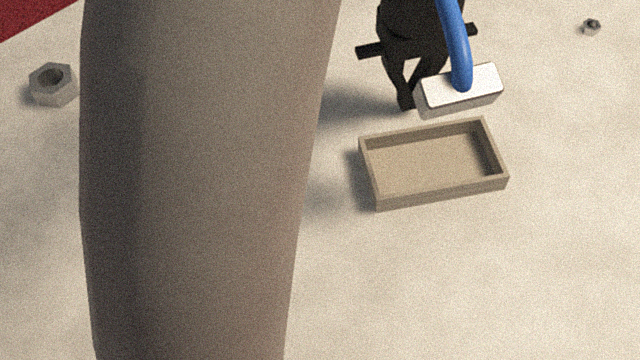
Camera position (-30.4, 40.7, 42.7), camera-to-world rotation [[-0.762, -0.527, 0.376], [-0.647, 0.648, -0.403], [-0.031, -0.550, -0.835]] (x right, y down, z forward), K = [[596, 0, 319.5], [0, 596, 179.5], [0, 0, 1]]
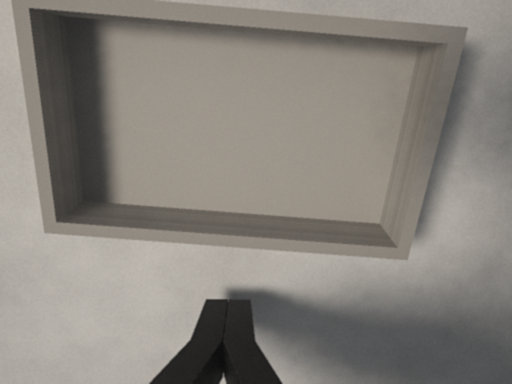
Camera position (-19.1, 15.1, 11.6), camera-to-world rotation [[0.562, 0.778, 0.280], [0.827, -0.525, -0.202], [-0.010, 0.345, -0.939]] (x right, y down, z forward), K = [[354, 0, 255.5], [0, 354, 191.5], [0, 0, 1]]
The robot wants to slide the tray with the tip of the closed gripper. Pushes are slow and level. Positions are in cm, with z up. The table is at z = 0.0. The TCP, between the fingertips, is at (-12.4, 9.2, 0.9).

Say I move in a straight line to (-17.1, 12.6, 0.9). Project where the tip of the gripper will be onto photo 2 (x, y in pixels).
(231, 164)

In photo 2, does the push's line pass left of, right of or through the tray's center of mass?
Through it

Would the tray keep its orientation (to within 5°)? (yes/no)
yes

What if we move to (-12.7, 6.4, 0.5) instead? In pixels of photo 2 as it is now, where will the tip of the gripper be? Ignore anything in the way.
(168, 335)
